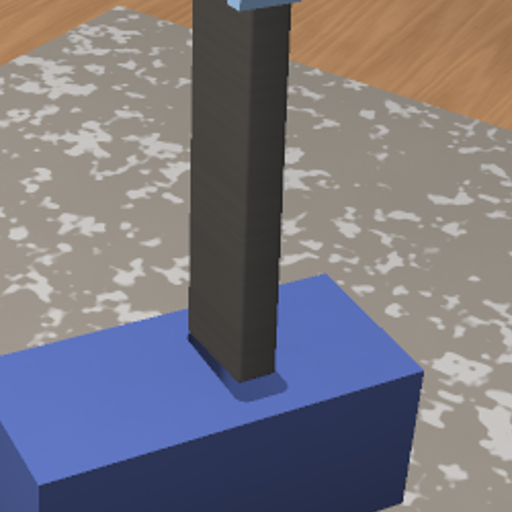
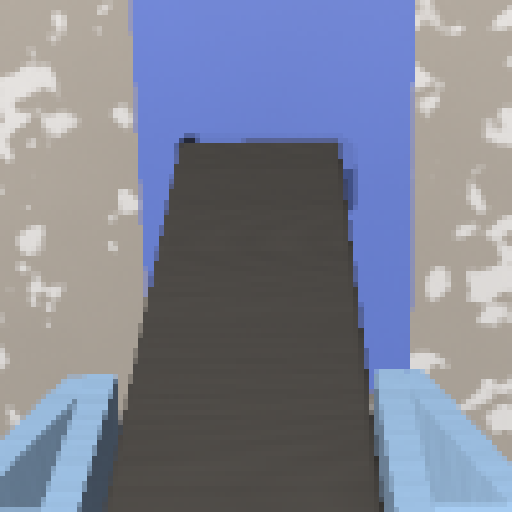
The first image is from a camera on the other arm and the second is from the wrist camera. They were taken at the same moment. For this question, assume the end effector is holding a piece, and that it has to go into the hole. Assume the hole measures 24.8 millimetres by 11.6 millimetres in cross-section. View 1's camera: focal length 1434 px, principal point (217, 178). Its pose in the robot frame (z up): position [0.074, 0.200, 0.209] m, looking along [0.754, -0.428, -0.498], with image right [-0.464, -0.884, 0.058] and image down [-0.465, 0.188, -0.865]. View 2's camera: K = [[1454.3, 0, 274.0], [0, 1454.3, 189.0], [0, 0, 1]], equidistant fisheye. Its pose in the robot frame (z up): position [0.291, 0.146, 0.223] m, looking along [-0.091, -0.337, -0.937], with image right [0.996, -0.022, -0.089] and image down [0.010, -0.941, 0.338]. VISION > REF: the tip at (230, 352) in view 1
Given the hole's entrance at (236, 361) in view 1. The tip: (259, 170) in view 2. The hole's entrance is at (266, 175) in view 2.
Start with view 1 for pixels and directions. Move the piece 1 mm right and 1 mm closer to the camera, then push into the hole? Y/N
No. That move goes the wrong way. Swing the piece's tail end 2° right and 4° closer to the camera, pivoting on its tip. Shift the piece 1 mm right and 1 mm farther from the camera. Then guide it straight in.
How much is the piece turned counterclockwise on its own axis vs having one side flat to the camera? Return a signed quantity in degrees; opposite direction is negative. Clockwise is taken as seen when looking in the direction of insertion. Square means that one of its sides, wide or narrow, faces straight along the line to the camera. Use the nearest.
29
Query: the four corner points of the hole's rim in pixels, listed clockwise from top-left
(182, 333), (232, 320), (292, 389), (240, 404)
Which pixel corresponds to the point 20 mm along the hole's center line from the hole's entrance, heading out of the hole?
(243, 277)
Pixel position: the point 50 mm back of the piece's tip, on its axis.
(237, 120)
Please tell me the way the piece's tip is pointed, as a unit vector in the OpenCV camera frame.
[-0.02, 0.90, 0.43]
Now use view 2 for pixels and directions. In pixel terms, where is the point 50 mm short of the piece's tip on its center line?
(253, 329)
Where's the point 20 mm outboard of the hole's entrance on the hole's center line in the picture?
(251, 228)
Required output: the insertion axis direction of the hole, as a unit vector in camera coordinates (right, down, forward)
[0.09, -0.34, 0.94]
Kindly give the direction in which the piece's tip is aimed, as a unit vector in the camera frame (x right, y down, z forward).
[0.00, -0.34, 0.94]
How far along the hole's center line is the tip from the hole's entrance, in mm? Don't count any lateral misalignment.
3 mm
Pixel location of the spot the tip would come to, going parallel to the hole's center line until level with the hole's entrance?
(262, 163)
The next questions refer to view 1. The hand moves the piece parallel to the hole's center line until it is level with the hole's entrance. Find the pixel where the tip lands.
(229, 364)
